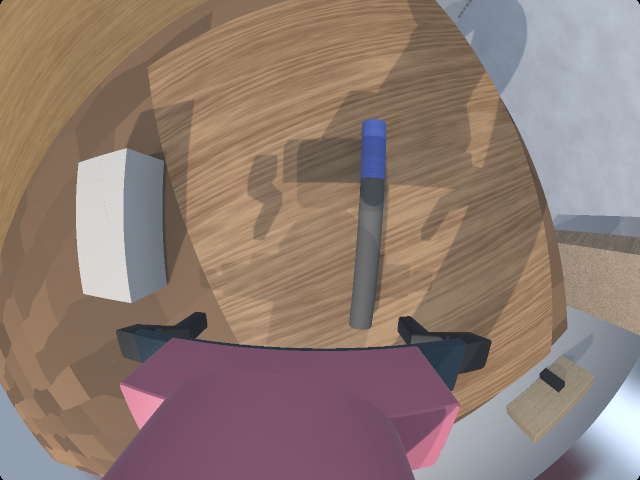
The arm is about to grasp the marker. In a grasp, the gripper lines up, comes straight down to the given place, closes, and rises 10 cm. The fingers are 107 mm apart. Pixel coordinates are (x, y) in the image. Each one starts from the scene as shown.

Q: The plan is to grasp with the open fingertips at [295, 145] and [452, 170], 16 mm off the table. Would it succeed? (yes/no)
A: no

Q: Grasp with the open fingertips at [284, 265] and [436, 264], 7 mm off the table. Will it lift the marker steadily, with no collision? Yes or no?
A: Yes

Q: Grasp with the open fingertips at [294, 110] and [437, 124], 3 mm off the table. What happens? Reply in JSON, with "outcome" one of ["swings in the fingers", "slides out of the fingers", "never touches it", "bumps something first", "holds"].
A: {"outcome": "never touches it"}
